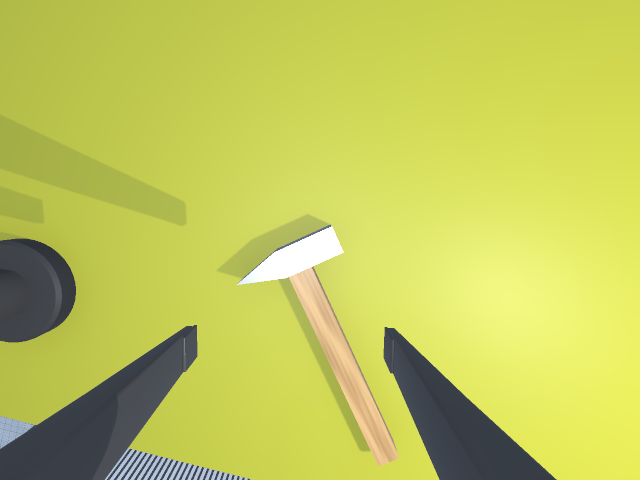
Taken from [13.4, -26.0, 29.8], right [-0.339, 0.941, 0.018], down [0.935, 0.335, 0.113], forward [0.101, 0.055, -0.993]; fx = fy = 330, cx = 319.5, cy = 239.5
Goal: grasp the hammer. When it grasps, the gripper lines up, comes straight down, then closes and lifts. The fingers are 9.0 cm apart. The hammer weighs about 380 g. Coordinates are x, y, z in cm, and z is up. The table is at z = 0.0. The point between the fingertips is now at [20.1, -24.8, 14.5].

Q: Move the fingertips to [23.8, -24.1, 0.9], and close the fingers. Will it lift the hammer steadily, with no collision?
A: Yes.
